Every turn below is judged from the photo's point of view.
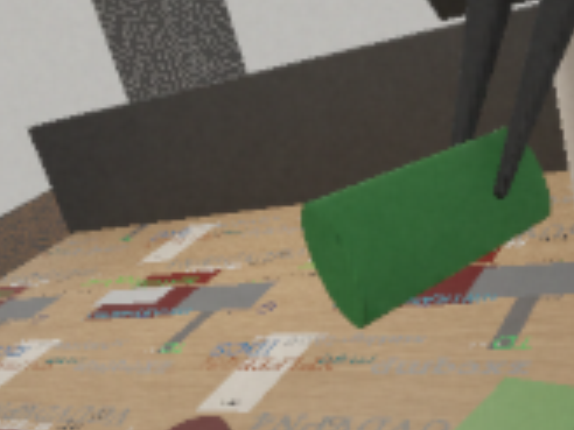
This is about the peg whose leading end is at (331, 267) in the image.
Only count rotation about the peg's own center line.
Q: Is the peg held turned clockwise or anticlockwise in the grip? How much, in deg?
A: Anticlockwise, 19°

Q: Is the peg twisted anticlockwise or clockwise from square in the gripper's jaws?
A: Anticlockwise
